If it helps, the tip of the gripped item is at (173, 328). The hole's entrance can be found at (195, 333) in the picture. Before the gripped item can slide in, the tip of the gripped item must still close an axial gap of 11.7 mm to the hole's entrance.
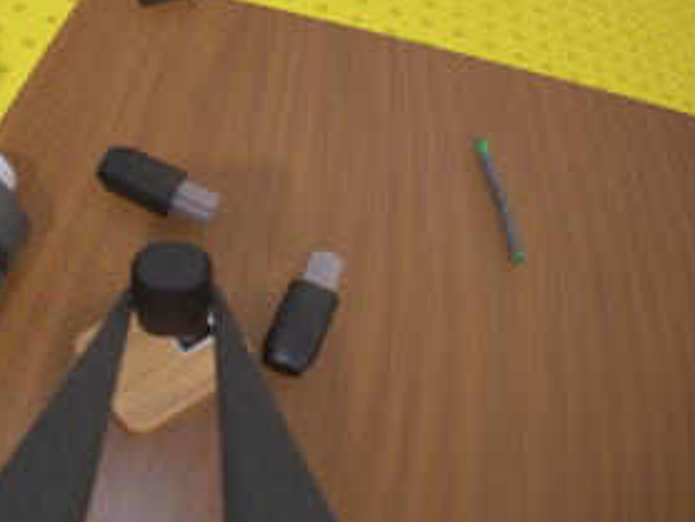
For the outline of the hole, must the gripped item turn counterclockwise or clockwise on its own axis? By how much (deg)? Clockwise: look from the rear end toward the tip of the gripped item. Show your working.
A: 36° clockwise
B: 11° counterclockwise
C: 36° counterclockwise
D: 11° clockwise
Across its tip, its midline runs from (152, 327) to (194, 328)
Matched to the hole, that would run from (156, 339) to (190, 316)
So it's rolled about 36° clockwise
Final answer: C
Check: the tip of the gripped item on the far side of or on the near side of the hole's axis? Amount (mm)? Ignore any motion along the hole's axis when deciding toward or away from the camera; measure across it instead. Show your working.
Tip at (173, 328), hole at (195, 333)
Gap along the axis ≈ 11.7 mm
Pushed straight in, it lands at (170, 341)
Its miss has a component of 13.4 px to the near side
Scale that way ≈ 3.08 px/mm
Offset = 13.4 / 3.08 = 4.4 mm
Final answer: near side, 4.4 mm
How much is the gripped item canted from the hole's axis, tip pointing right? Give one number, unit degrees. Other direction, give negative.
4
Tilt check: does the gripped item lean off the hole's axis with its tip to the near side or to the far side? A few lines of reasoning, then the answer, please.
Tip at (173, 328)
30 mm back along its center line: (172, 290)
If it were straight, that would be at (184, 285)
The difference has a component of 7.4 px to the near side
At about 3.85 px/mm, that's 7.4 / 3.85 = 1.9 mm
Its rear end leans asin(1.9 / 30) = 4° that way, so its tip points to the far side
Final answer: far side
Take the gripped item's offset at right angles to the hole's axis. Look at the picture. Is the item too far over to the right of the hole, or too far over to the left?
left
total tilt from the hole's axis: 6°
